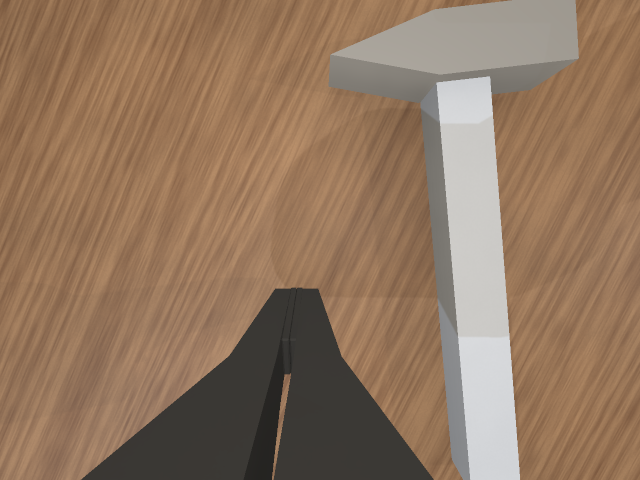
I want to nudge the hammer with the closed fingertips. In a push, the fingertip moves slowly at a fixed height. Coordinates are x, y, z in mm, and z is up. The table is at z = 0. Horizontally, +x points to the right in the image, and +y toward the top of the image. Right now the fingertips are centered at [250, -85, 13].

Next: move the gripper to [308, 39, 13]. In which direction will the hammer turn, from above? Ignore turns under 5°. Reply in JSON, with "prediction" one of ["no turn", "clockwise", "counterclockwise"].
{"prediction": "clockwise"}

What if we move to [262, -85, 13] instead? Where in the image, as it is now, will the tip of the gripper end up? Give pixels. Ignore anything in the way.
[326, 302]

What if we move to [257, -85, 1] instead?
[314, 295]

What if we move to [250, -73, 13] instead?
[297, 275]

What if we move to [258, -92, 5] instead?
[316, 311]

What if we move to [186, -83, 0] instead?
[167, 289]
